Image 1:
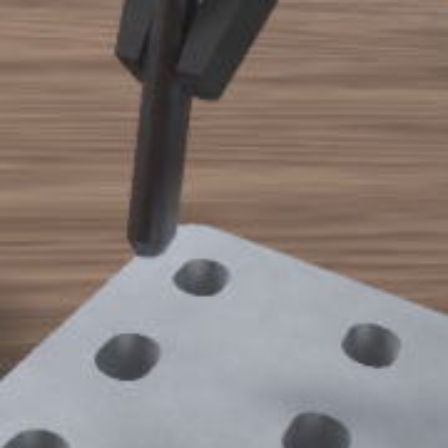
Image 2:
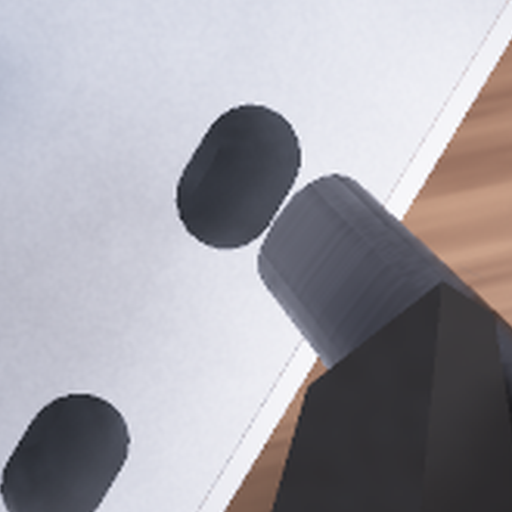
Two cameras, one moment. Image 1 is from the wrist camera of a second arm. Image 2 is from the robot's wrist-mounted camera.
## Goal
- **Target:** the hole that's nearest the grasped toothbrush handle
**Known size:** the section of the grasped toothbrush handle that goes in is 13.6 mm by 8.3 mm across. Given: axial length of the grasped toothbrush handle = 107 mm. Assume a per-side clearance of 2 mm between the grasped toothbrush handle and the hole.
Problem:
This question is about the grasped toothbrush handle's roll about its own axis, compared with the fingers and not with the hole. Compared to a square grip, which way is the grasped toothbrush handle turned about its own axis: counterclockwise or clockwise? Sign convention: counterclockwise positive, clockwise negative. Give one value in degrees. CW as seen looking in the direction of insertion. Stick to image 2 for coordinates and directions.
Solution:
-1
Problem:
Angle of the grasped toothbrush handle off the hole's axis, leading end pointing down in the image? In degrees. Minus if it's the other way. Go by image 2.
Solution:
-13
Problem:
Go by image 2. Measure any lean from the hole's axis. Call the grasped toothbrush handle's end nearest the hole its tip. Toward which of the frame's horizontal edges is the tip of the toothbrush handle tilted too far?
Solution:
Toward the top edge
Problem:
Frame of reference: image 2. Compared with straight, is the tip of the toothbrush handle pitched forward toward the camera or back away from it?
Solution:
The tip is pitched forward toward the camera.
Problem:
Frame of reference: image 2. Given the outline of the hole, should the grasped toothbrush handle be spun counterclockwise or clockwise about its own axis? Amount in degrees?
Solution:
counterclockwise, 1°
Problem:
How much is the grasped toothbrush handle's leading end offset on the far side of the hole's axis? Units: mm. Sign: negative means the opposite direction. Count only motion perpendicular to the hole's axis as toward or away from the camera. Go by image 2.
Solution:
-0.7
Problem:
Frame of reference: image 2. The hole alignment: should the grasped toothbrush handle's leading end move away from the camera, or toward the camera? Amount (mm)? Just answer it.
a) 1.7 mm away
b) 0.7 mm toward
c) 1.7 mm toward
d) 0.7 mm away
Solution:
d
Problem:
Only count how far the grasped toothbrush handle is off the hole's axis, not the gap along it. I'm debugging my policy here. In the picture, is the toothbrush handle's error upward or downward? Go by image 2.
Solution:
Downward
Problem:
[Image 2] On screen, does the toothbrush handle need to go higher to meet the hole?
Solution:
Yes
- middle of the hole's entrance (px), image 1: (128, 356)
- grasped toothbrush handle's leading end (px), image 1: (149, 252)
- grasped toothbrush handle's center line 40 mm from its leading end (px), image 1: (170, 66)
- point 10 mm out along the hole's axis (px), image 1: (134, 318)
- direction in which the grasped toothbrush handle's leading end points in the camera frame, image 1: [-0.10, 0.98, 0.19]
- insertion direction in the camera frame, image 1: [-0.11, 0.90, 0.41]
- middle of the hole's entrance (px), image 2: (239, 177)
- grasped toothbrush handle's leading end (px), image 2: (301, 222)
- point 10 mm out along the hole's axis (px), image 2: (265, 186)
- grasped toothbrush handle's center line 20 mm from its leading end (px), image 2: (374, 304)
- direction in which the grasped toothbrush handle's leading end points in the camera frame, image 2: [-0.33, -0.45, 0.83]
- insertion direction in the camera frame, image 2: [-0.34, -0.22, 0.91]
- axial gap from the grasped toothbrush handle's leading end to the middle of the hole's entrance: 25.8 mm
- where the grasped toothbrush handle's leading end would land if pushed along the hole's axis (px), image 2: (227, 194)
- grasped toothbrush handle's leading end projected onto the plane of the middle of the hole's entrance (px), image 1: (134, 350)
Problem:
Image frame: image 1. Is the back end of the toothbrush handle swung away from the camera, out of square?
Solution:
Yes
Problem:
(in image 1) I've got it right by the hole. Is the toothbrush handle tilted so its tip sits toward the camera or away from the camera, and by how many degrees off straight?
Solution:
Tip toward the camera, 14°
